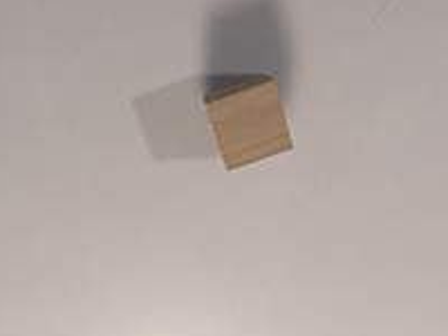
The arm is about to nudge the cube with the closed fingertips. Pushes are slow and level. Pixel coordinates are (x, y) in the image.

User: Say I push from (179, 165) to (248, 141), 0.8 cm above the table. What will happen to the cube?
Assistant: It slides, and turns counterclockwise by about 55° (seen from above).

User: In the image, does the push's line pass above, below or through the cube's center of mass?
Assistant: Below it

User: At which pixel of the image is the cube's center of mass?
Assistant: (246, 121)

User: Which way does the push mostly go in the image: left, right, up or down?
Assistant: right
